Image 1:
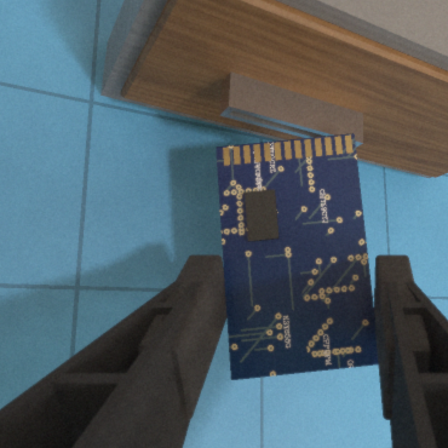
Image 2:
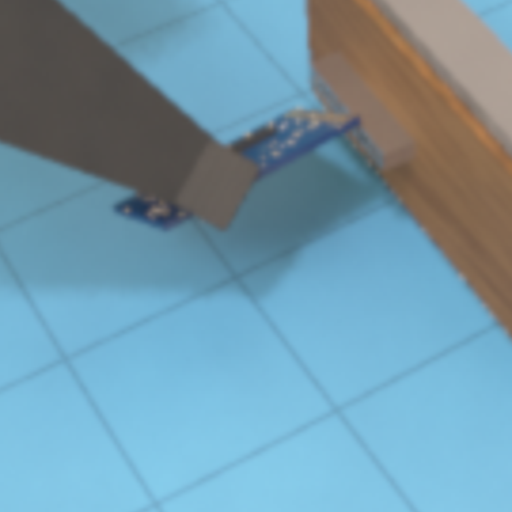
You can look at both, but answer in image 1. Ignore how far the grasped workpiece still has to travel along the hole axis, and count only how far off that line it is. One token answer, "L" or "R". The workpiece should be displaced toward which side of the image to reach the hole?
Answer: R
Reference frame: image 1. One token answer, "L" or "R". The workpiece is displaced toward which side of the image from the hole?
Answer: L
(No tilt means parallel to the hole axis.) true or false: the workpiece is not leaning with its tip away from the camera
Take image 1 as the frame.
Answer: true
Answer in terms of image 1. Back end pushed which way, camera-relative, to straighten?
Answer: Toward the camera.
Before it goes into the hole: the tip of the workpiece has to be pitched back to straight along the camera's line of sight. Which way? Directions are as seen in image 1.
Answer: Away from the lens
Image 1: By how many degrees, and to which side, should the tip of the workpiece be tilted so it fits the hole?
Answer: 6° to the right
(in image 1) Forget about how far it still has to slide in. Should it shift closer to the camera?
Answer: No
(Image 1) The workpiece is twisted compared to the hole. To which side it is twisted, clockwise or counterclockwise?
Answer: Counterclockwise
